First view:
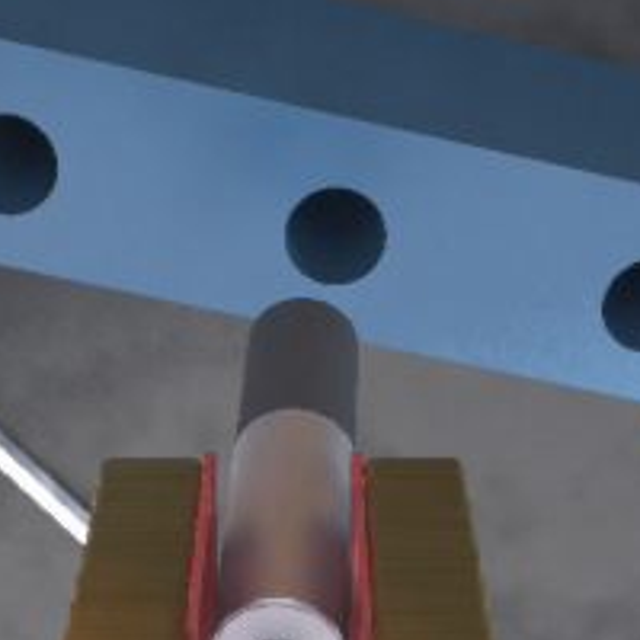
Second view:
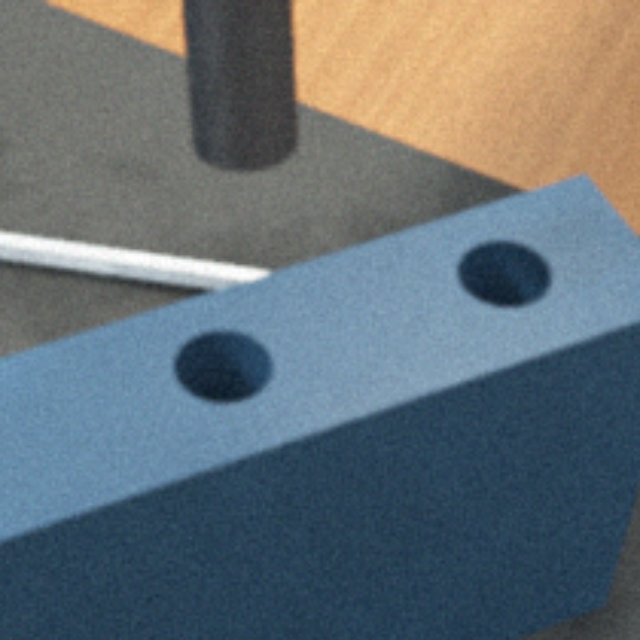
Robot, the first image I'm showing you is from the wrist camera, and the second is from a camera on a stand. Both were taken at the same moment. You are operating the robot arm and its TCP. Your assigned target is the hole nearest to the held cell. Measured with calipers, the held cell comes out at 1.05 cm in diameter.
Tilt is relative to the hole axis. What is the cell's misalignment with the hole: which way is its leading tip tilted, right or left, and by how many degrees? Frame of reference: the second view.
Right, 4 degrees

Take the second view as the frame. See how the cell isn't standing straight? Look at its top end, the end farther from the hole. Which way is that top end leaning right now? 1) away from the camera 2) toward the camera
1

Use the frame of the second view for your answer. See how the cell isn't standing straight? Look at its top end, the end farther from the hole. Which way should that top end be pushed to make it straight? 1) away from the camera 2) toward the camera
2

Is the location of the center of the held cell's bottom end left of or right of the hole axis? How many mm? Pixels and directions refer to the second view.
right, 2.2 mm

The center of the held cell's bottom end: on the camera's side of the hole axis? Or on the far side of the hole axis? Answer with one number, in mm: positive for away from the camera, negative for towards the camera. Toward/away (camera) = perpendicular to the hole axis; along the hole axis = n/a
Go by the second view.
2.9

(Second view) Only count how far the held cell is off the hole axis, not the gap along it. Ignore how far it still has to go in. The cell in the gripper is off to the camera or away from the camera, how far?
Away from the camera, 2.9 mm.
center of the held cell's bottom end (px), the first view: [303, 343]
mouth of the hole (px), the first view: [335, 236]
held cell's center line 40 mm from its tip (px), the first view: [281, 620]
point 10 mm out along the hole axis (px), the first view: [337, 269]
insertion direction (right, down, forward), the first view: [0.00, -0.49, 0.87]
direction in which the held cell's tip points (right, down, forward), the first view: [0.04, -0.63, 0.77]
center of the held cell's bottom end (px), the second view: [246, 146]
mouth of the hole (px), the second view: [223, 366]
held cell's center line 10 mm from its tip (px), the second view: [240, 51]
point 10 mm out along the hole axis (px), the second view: [223, 299]
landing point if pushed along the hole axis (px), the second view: [243, 347]
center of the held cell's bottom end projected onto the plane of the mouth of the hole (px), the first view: [303, 245]

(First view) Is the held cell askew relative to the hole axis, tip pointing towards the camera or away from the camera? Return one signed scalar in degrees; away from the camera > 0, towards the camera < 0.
-9

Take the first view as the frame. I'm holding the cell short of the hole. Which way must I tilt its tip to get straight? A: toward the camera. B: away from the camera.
B

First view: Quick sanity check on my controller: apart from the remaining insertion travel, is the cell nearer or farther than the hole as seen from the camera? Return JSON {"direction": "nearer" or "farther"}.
{"direction": "farther"}

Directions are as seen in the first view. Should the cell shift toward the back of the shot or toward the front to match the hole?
Toward the front
